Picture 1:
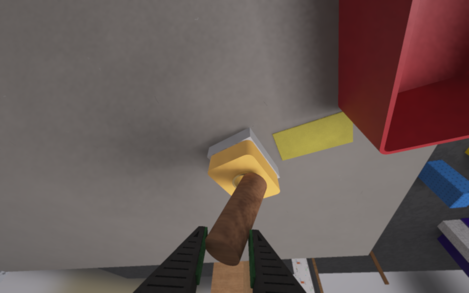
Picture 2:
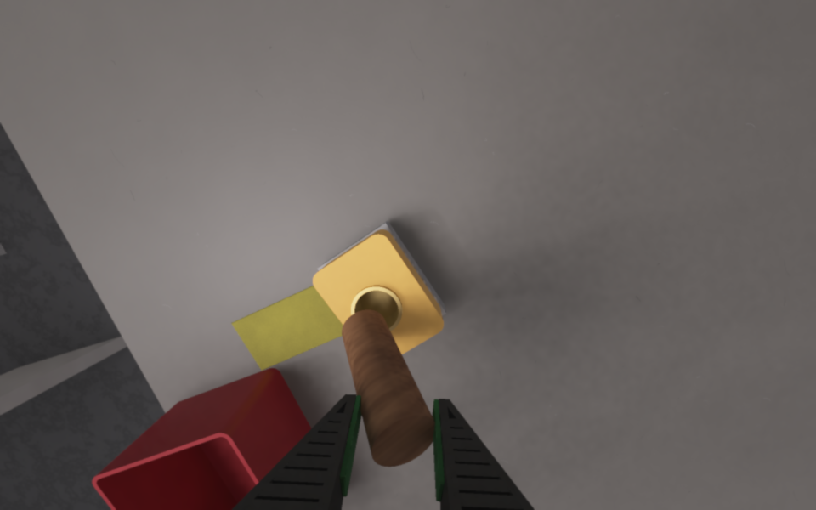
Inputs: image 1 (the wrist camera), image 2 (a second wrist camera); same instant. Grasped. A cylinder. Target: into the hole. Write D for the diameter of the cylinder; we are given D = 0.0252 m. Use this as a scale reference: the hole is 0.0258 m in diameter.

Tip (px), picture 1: (254, 183)
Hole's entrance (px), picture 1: (246, 182)
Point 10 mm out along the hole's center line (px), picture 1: (246, 191)
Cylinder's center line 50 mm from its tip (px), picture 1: (233, 227)
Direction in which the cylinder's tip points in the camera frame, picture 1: [0.40, -0.45, 0.80]
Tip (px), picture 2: (364, 329)
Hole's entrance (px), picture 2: (376, 311)
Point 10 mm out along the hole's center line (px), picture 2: (374, 318)
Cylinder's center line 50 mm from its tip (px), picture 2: (390, 400)
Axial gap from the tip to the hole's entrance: 6 mm
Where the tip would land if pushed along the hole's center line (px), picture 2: (365, 323)
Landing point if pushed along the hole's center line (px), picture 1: (253, 178)
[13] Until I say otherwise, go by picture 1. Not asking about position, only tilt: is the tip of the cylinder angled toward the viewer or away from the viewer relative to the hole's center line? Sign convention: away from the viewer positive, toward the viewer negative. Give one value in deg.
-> 13
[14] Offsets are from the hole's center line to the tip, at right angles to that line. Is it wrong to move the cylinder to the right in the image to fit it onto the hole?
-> Yes
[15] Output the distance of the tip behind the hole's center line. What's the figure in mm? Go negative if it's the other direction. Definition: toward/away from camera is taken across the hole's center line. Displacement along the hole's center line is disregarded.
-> -7
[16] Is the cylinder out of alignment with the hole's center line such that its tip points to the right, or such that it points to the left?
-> Right
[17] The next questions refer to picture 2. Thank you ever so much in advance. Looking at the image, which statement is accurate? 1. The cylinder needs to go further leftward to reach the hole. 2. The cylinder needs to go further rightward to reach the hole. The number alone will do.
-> 2
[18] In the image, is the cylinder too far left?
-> Yes
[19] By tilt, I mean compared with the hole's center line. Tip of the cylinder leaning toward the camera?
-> Yes
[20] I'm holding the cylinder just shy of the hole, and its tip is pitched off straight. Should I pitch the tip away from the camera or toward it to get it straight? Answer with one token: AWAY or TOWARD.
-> AWAY
